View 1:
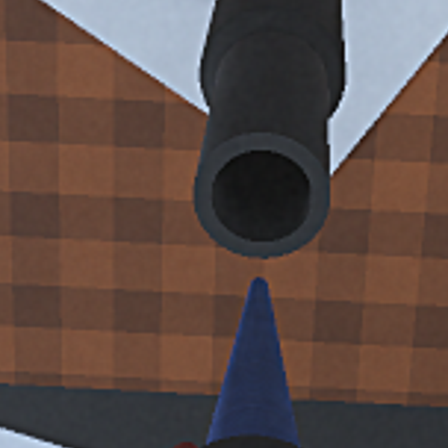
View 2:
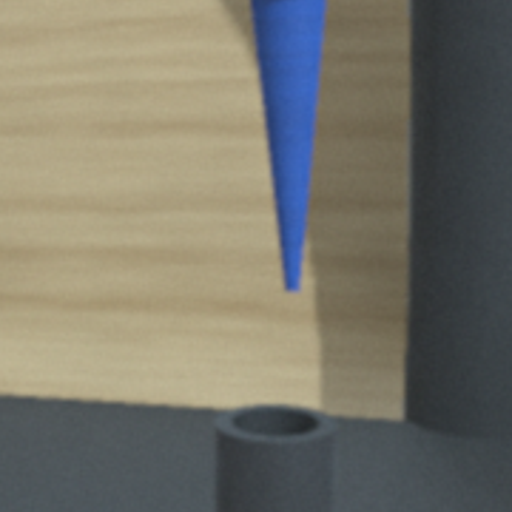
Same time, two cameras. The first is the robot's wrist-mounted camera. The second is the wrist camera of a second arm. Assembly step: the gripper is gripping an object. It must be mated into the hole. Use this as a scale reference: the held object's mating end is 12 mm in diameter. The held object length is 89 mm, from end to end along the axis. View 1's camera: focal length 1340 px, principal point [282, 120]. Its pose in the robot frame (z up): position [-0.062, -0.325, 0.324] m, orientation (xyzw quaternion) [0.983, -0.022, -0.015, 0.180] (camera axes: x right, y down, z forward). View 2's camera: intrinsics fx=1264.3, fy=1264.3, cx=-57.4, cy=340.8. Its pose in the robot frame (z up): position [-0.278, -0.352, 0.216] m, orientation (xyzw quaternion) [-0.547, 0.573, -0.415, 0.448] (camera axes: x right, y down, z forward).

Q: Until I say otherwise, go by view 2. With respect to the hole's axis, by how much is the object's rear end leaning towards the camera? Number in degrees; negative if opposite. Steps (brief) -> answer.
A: If it were straight, the object would be seen about 77° from end-on
It's seen about 78° from end-on
Its rear end leans 78 - 77 = 1° farther from the camera, so its leading end points closer to the camera
Answer: -1
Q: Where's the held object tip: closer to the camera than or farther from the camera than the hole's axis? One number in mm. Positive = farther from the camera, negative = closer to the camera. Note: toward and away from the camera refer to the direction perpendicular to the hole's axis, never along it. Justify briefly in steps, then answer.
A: View 2: leading end at [292, 290], hole at [275, 422]
View 1: leading end at [259, 285], hole at [261, 196]
Let g be the gap along the axis, d the offset away from view 2's camera, and s the offset to the right in view 2
s ≈ 2.5 mm
In view 2 it looks 21.8 mm out along the axis: 0.95 g + 0.32 d = 21.8
In view 1 it looks 0.7 mm across the axis (right is positive): 0.99 d - 0.12 s = 0.7
Solving: g = 22.6 mm, d = 1.0 mm
Answer: 1.0
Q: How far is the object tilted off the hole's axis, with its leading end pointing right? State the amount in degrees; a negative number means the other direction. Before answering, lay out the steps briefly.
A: Leading end at [292, 290]
30 mm back along its center line: [289, 107]
If it were straight, that would be at [294, 107]
The difference has a component of 5.0 px left
At about 6.48 px/mm, that's 5.0 / 6.48 = 0.8 mm
Its rear end leans asin(0.8 / 30) = 2° that way, so its leading end points right
Answer: 2
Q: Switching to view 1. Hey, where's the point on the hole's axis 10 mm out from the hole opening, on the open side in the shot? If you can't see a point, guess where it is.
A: [259, 225]
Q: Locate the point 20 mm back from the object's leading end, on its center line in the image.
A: [256, 362]
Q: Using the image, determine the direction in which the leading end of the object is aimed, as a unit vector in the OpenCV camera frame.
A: [0.00, -0.33, 0.94]
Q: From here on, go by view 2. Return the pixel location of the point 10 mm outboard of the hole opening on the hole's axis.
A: [275, 365]
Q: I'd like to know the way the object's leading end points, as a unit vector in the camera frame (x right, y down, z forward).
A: [0.08, 0.97, 0.23]
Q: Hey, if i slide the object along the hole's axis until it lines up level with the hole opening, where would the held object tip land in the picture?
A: [290, 420]
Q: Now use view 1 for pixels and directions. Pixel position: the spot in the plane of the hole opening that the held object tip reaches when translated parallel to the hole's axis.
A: [265, 213]
